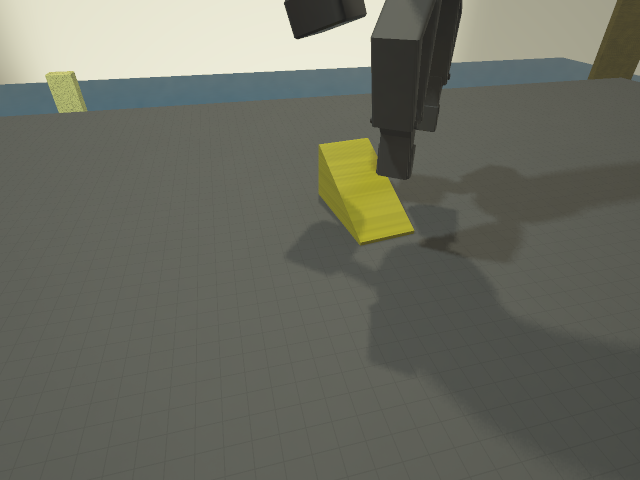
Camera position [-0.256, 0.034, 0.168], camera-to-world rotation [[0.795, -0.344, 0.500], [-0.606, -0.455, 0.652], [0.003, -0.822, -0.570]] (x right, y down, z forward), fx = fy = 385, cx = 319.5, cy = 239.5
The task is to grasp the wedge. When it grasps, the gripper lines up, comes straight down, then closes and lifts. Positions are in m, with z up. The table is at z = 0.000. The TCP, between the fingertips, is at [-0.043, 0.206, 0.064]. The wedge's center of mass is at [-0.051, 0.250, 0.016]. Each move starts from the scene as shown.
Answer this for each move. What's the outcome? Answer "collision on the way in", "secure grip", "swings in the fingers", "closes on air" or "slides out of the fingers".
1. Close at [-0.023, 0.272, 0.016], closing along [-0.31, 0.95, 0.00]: slides out of the fingers
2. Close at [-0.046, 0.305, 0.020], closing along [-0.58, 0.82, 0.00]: collision on the way in
